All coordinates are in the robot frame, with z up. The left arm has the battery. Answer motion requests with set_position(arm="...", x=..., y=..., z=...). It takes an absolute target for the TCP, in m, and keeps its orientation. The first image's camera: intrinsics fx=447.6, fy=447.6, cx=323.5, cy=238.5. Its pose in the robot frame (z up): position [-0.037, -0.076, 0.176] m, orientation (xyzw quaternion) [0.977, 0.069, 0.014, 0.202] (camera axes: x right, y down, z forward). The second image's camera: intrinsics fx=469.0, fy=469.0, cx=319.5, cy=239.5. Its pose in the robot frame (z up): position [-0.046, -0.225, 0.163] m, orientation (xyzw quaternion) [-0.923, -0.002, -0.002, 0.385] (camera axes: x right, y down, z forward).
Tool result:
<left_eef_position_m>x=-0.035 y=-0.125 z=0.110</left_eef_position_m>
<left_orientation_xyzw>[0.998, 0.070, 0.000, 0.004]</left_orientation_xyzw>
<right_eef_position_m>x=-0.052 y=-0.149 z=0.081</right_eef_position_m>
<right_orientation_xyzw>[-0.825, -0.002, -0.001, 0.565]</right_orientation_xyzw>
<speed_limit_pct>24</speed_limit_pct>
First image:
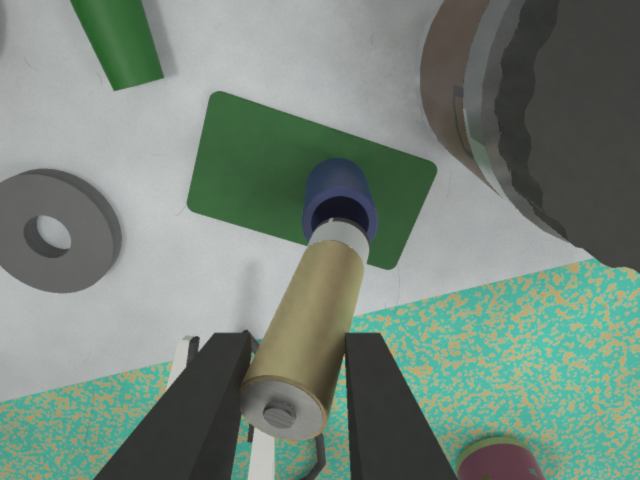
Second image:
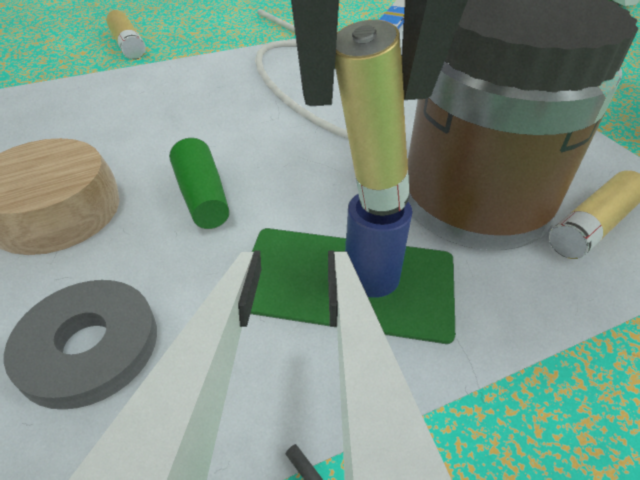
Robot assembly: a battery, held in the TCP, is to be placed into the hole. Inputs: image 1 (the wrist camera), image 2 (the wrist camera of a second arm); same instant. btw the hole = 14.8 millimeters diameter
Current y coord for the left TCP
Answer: -0.125 m
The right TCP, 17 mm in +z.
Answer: set_position(arm="right", x=-0.052, y=-0.149, z=0.098)
